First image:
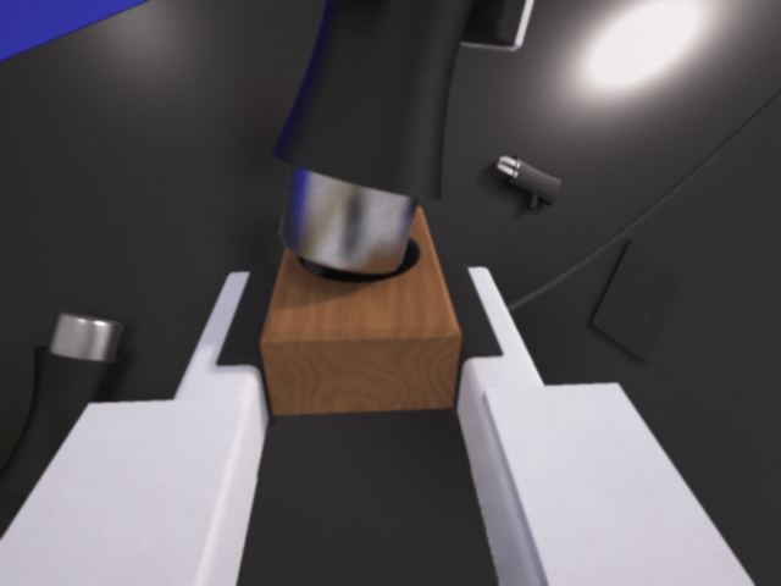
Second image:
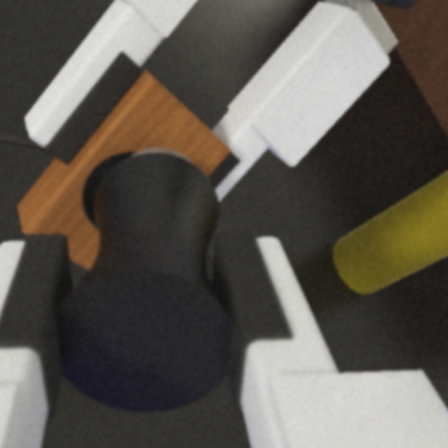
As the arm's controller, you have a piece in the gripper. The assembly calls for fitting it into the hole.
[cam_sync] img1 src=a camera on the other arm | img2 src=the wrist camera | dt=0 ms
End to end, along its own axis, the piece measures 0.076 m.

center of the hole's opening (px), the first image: (359, 250)
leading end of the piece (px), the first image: (340, 251)
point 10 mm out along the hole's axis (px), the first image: (358, 212)
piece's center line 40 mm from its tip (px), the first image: (386, 57)
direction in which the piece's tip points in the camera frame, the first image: [-0.26, 0.91, 0.32]
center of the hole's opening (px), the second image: (128, 196)
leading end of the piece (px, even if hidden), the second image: (159, 188)
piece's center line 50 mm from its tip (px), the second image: (150, 275)
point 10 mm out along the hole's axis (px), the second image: (136, 209)
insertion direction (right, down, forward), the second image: [-0.33, -0.52, 0.79]
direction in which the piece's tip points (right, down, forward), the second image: [0.00, -0.53, 0.85]
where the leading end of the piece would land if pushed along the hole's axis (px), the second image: (155, 182)
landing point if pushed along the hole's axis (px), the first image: (341, 269)
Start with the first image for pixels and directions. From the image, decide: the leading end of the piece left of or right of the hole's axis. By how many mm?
left, 4.3 mm
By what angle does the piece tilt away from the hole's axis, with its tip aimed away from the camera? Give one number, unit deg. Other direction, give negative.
-13
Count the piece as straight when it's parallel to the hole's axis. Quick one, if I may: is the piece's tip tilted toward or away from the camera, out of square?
Toward
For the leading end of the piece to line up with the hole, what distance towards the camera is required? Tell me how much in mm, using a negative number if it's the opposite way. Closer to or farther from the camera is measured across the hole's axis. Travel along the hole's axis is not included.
-8.7
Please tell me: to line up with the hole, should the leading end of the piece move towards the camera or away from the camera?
away
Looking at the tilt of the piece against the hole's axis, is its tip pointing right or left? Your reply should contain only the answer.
left
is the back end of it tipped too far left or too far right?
right
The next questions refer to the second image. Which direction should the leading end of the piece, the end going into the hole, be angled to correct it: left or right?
left
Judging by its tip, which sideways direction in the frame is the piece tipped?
Right
